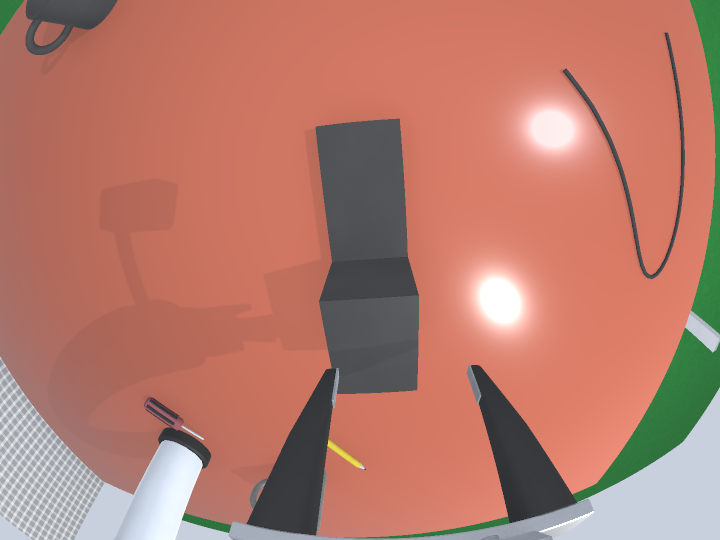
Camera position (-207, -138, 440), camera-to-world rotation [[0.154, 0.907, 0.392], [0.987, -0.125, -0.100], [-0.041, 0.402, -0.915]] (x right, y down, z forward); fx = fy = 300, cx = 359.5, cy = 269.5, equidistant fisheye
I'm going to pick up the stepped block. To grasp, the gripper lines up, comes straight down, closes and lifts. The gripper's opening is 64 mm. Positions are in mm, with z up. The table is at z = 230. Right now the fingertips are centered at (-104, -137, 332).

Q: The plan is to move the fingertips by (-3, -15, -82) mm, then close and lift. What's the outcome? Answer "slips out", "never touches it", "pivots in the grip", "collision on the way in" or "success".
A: success

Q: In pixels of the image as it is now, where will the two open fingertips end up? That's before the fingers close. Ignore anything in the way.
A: (329, 291) and (417, 290)

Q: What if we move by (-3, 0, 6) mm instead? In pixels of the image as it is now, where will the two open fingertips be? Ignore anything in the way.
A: (336, 376) and (470, 373)

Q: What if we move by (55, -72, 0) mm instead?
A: (250, 433) and (345, 442)
